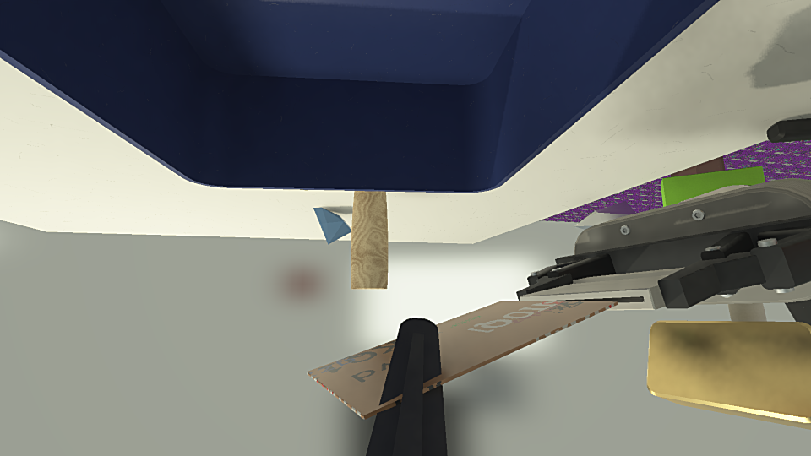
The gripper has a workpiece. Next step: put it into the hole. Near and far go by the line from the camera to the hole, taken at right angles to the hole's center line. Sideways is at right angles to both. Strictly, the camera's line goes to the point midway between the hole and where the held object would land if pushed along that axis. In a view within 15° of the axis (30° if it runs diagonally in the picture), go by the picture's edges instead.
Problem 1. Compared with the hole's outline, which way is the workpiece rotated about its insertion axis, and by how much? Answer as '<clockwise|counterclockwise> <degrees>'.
clockwise 2.4
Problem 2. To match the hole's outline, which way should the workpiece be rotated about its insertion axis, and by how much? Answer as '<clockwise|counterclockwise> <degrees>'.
counterclockwise 2.4
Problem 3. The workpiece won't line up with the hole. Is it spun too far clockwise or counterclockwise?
It's spun 2.4° too far clockwise.
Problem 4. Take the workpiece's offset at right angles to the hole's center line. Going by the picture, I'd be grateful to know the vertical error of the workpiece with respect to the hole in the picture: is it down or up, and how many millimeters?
Up, 2.1 mm
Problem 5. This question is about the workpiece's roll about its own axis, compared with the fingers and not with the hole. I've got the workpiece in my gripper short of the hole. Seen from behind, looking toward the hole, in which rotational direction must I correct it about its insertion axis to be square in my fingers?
Clockwise
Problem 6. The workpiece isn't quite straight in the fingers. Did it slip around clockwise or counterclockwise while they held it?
It slipped around counterclockwise, 30.1 degrees.
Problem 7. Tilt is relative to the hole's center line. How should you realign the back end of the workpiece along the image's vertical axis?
Tilt it up
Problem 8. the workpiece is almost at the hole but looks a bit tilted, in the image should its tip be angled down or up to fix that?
its tip should be angled down.
